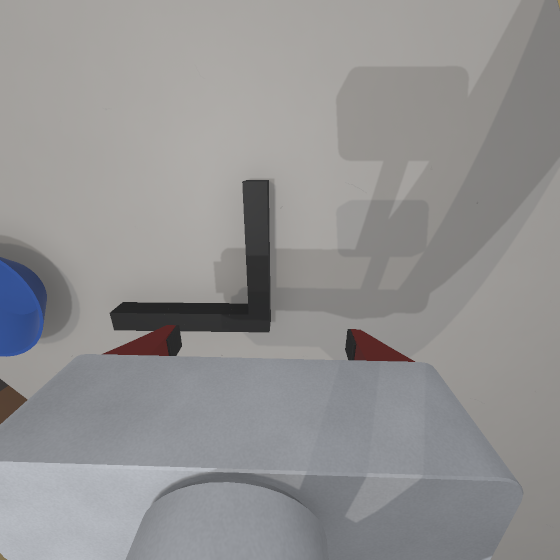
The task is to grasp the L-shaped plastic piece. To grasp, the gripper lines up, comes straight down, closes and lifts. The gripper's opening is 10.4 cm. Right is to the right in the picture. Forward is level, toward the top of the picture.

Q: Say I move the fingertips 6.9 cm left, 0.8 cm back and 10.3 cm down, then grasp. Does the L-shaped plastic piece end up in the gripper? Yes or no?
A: No
